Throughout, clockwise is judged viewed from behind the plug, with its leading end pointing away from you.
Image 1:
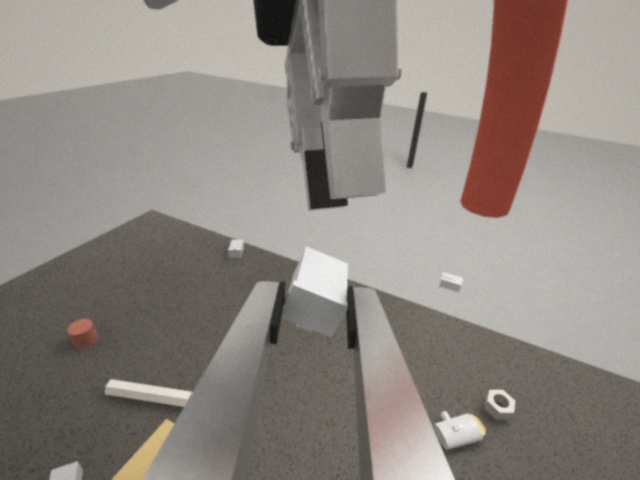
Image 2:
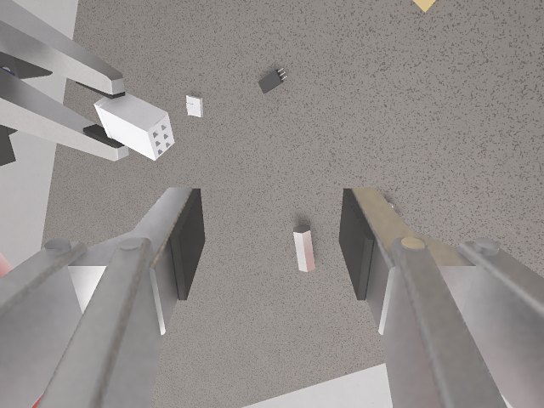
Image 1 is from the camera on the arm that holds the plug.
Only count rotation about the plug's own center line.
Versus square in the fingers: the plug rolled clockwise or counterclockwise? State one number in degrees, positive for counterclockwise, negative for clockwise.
-19.3
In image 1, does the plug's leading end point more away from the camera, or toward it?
Away
